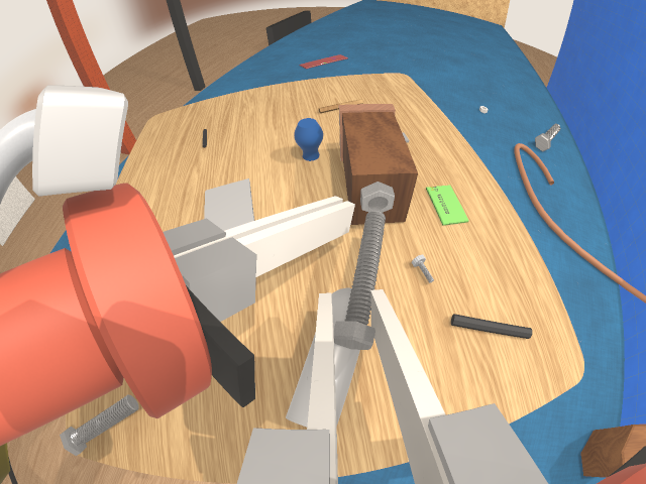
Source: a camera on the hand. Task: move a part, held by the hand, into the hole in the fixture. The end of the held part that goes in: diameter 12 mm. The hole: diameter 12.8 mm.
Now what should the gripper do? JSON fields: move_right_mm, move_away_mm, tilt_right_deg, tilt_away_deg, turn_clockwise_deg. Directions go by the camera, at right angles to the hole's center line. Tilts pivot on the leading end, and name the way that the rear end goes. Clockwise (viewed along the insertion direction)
{"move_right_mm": 2.9, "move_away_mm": 1.5, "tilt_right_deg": 15, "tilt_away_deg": 4, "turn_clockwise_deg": 0}
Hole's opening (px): (378, 203)
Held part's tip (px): (375, 216)
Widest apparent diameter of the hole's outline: 20 px
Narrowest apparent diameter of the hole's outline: 13 px
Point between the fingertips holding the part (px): (351, 309)
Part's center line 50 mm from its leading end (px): (362, 291)
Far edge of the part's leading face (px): (376, 222)
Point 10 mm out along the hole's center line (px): (380, 215)
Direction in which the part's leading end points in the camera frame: [0.23, -0.81, 0.54]
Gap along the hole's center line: 11.0 mm
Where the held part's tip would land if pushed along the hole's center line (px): (373, 202)
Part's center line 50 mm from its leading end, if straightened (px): (388, 293)
